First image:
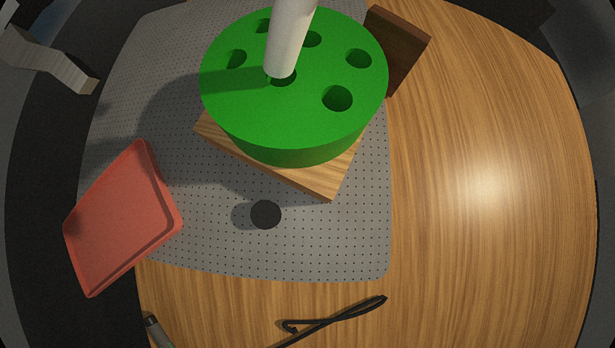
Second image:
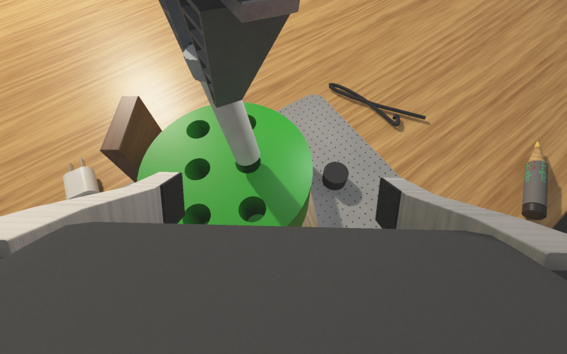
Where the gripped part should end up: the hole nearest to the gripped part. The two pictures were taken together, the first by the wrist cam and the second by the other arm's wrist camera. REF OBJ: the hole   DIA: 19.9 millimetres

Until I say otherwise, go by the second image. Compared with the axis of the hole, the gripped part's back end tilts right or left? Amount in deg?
5 deg left
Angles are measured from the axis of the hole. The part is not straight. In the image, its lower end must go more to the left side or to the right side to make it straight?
left
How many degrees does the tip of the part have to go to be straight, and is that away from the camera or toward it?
12°, away from the camera
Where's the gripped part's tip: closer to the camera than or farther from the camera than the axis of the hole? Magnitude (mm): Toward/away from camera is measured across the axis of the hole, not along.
0.9 mm closer
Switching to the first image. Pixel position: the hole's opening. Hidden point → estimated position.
(281, 74)
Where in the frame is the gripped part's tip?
(278, 67)
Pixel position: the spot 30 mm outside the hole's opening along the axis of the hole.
(277, 42)
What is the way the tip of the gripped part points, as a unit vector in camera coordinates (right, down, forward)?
[-0.25, 0.20, 0.95]
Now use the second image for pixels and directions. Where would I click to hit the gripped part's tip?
(248, 156)
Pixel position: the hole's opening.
(248, 162)
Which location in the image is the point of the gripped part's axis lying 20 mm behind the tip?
(240, 137)
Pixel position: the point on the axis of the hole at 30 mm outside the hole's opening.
(241, 139)
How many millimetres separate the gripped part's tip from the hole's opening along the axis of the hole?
8.8 mm
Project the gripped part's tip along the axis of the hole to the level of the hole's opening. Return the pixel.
(249, 163)
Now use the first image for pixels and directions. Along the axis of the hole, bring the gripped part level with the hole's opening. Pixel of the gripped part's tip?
(279, 75)
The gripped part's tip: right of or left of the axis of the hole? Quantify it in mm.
1.3 mm left
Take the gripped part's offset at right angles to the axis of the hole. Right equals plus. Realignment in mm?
1.3 mm
